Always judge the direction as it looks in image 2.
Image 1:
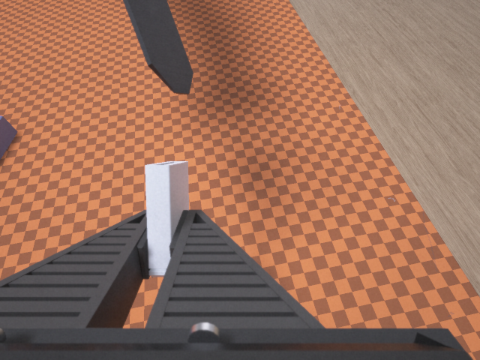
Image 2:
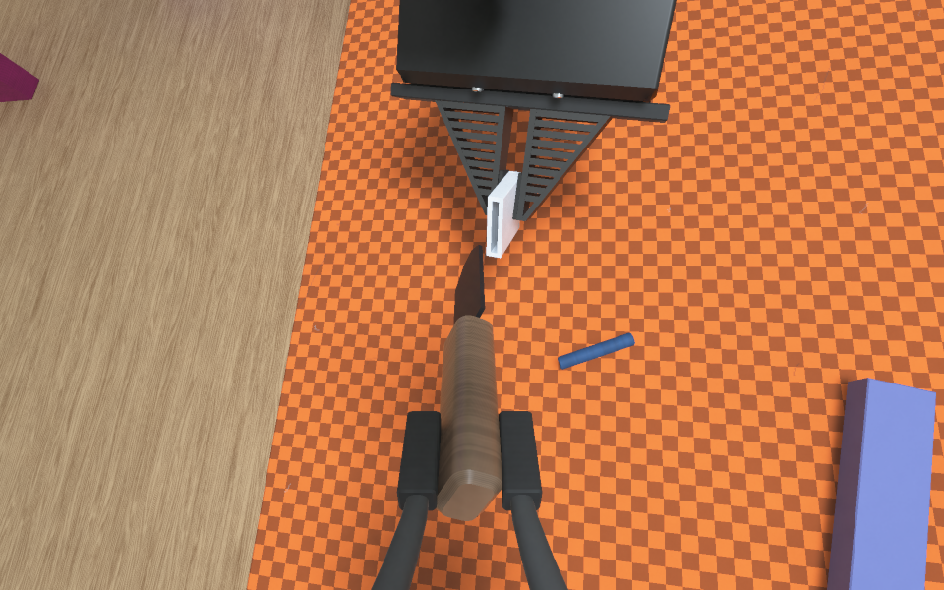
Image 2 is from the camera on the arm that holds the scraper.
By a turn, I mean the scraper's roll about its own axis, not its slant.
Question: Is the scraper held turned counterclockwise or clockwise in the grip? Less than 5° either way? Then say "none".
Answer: clockwise
